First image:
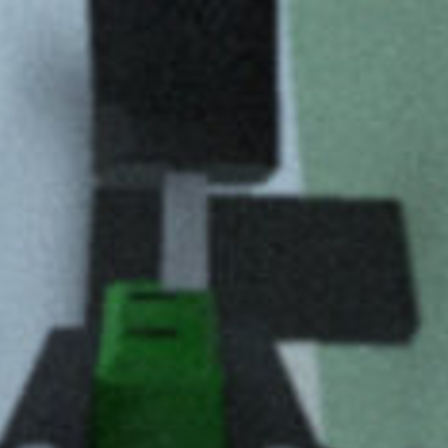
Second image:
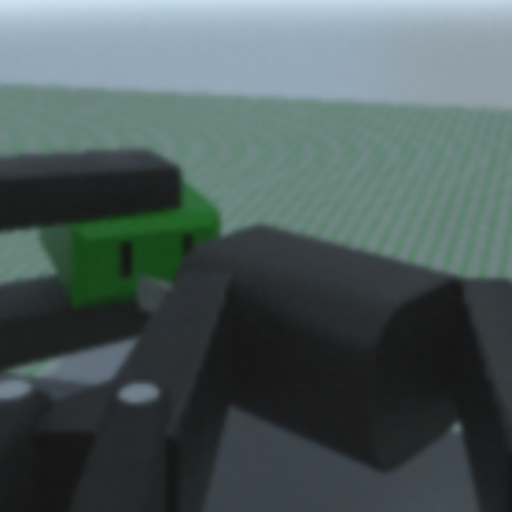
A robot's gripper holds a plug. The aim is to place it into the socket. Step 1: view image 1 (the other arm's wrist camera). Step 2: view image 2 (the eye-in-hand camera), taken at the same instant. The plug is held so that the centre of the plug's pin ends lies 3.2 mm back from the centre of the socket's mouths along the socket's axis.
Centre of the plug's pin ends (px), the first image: (183, 293)
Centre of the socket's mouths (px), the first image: (153, 313)
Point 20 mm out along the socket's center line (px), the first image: (153, 189)
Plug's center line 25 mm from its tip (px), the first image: (183, 131)
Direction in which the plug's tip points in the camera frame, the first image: [-0.01, 0.99, -0.17]
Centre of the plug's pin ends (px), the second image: (165, 282)
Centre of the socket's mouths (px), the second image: (157, 255)
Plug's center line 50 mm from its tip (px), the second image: (364, 351)
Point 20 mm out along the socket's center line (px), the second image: (185, 288)
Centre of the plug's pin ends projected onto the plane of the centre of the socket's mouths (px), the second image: (161, 276)
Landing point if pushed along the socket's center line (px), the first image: (183, 312)
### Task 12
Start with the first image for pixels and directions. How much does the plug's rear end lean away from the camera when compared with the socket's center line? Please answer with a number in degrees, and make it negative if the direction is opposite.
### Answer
26
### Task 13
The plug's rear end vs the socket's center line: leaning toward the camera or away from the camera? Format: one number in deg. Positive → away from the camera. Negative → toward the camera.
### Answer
26
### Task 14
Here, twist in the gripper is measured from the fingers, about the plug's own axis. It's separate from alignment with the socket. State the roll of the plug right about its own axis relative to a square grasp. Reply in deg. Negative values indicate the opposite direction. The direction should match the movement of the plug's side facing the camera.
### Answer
1
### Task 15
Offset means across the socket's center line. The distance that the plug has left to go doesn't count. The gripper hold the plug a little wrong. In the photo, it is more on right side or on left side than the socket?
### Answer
Right side
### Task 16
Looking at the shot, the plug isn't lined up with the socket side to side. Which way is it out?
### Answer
Right
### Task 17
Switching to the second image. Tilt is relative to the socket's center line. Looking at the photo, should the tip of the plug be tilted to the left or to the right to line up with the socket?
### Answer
To the right.
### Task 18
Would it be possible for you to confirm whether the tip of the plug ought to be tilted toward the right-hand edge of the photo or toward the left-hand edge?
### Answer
It ought to be tilted toward the right-hand edge.
